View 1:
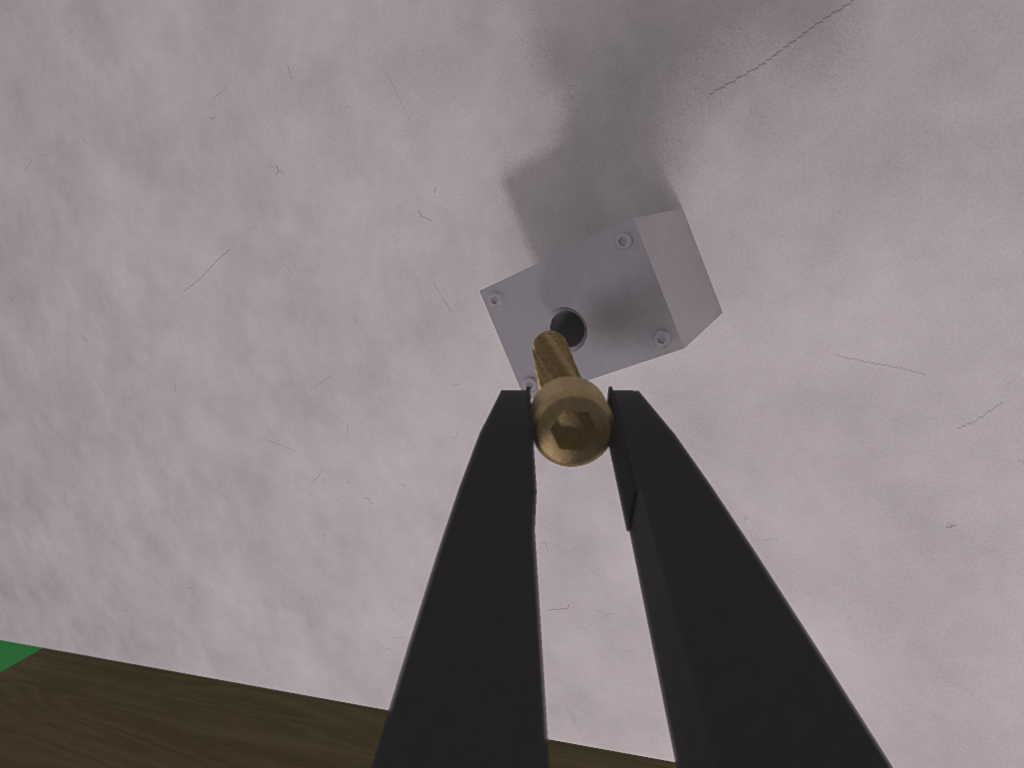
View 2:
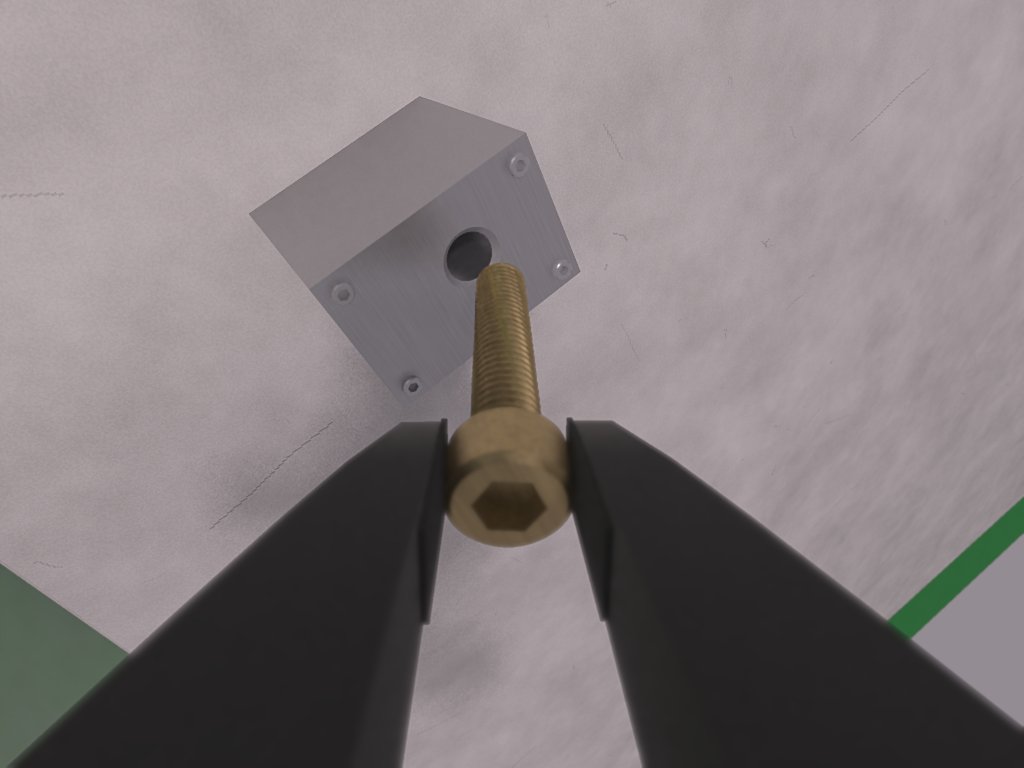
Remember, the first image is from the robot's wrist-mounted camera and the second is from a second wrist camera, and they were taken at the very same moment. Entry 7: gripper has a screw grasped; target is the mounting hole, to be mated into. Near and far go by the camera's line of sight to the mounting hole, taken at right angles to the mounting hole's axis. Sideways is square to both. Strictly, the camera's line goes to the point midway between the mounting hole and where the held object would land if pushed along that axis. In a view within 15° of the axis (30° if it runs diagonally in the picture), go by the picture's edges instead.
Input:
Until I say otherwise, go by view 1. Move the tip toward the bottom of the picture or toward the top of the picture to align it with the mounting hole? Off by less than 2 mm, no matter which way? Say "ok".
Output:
up

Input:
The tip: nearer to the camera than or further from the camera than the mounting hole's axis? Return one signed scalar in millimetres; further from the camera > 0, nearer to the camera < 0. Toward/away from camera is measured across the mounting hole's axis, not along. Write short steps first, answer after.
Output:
View 1: tip at (549, 347), mounting hole at (565, 330)
View 2: tip at (500, 284), mounting hole at (472, 258)
Let g be the gap along the axis, d the offset away from view 1's camera, and s the offset downward in view 1
s ≈ 2.7 mm
In view 1 it looks 7.1 mm out along the axis: 0.45 g + 0.89 d - 0.01 s = 7.1
In view 2 it looks 1.3 mm across the axis (down is positive): -0.95 d - 0.3 s = 1.3
Solving: g = 20.2 mm, d = -2.2 mm
Answer: -2.2

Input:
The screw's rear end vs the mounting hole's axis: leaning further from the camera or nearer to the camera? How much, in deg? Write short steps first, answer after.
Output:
Tip at (549, 347)
50 mm back along its center line: (563, 396)
If it were straight, that would be at (469, 390)
The difference has a component of 67.4 px nearer to the camera
At about 3.2 px/mm, that's 67.4 / 3.2 = 21.1 mm
Its rear end leans asin(21.1 / 50) = 25° that way, so its tip points further from the camera
Answer: nearer, 25 degrees

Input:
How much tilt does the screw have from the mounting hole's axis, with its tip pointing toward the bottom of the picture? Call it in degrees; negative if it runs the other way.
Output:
-15

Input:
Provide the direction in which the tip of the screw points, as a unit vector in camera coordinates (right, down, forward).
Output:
[-0.02, -0.31, 0.95]

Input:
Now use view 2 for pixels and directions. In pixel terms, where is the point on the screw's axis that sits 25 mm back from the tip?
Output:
(502, 336)

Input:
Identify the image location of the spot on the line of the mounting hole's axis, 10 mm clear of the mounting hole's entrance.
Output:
(491, 271)

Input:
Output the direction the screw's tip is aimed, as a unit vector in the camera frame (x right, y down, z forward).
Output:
[-0.03, -0.55, 0.83]

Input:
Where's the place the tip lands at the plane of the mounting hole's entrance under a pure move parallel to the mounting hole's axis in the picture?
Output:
(461, 257)

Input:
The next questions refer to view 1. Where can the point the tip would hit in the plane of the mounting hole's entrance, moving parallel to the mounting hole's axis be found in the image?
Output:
(573, 334)
